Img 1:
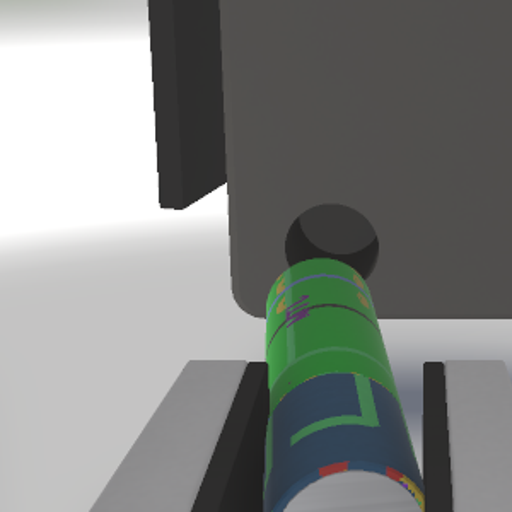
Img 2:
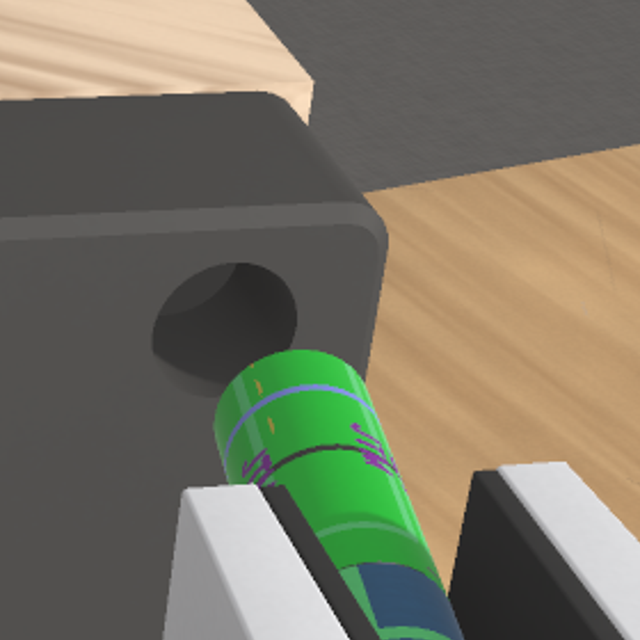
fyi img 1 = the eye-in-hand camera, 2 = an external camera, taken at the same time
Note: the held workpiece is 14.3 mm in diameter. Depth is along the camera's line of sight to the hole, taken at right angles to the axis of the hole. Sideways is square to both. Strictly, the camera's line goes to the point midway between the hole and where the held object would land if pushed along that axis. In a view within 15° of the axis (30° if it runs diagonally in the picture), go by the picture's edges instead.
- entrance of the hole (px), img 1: (332, 248)
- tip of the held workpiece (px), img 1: (319, 307)
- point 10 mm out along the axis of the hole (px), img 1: (325, 272)
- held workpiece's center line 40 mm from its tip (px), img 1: (341, 474)
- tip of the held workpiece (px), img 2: (291, 416)
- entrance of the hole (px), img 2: (224, 330)
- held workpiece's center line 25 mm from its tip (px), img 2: (344, 574)
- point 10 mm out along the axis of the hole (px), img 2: (257, 381)
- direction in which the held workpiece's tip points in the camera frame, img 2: [-0.08, -0.59, 0.80]
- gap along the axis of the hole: 19 mm
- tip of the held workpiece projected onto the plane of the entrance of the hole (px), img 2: (227, 317)
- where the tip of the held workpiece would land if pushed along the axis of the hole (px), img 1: (331, 257)
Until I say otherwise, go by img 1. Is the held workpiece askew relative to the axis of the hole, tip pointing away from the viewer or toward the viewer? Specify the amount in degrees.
away, 3°
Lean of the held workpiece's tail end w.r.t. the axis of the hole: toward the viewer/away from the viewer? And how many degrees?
toward, 3°
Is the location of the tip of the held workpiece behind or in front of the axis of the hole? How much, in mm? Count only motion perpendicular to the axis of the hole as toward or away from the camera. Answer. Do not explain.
behind, 1 mm
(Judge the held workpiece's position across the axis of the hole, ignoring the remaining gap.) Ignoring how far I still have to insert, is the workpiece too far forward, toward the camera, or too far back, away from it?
It's too far back.
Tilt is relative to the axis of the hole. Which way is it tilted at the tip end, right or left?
left
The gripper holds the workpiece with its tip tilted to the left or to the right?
The tip is tilted to the left.
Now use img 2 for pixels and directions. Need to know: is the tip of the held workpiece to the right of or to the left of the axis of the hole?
right
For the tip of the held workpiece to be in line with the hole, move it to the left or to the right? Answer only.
left
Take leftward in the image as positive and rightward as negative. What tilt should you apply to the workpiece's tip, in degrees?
8°
